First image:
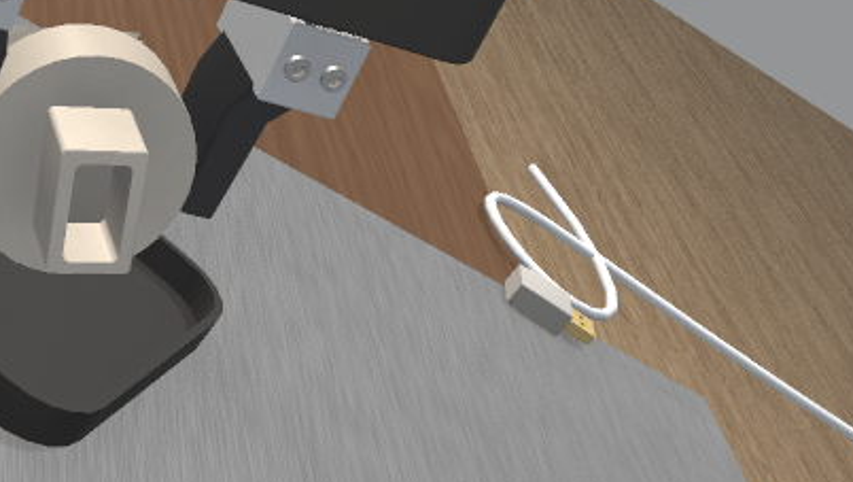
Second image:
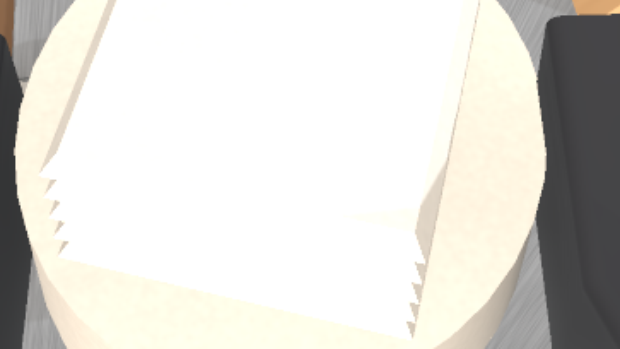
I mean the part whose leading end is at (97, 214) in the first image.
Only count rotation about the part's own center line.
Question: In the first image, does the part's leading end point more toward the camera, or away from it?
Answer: toward

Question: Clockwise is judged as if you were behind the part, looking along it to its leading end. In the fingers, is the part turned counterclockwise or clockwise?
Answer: clockwise

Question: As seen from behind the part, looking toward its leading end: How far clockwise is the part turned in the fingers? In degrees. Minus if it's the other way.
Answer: +14.2
